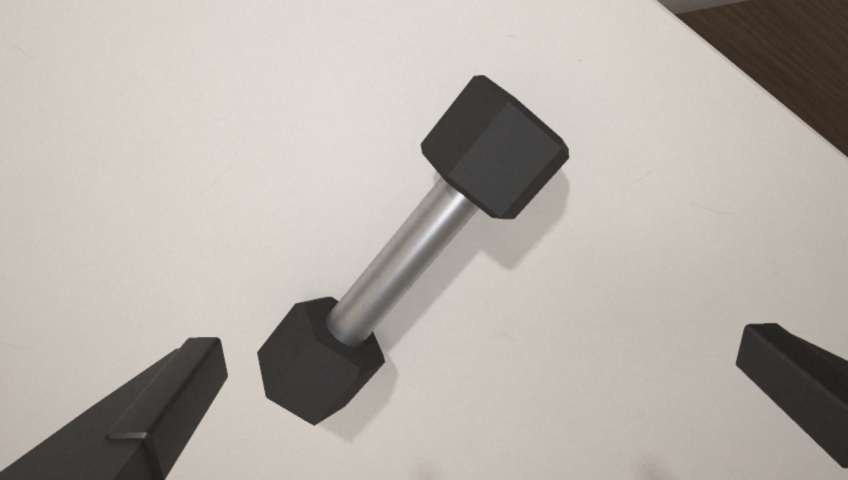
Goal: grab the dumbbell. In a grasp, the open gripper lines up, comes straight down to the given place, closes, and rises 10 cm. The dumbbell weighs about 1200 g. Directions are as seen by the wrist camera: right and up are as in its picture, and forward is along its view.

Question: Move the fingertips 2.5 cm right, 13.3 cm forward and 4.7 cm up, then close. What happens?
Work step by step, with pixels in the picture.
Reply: Open fingertips: (396, 187) and (603, 182)
Their height above the table: 3.0 cm
Way in: clear.
The fingers overlap it by 2.1 cm from their tips.
They meet a corner or a slope.
That's too steep for friction to hold.
Answer: It slips out of the fingers as they lift.

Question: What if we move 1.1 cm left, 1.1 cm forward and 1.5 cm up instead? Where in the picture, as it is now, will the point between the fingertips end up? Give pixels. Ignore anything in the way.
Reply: (421, 268)

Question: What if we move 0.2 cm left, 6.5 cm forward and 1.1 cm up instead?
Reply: (449, 270)
